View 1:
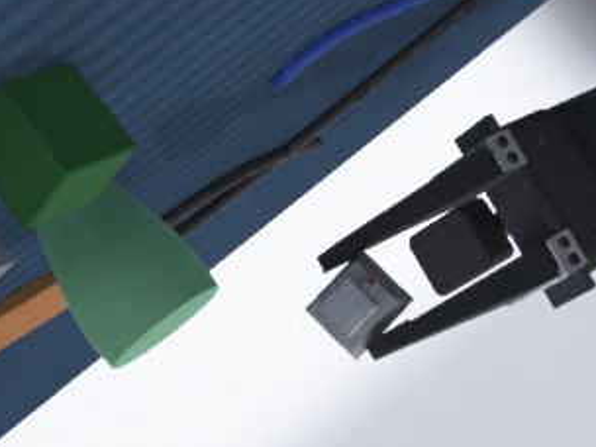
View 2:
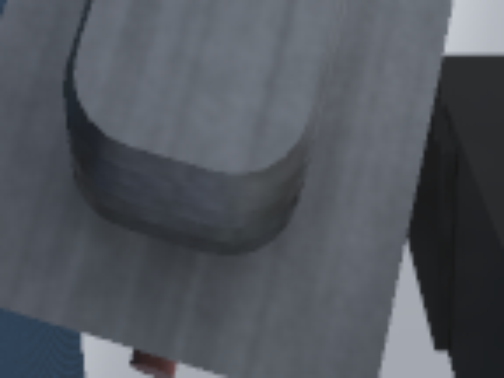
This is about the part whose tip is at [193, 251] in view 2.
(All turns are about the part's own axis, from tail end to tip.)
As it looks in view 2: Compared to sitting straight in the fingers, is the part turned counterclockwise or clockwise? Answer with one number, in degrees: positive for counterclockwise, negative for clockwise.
-16
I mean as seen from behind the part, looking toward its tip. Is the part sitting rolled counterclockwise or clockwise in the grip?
Clockwise
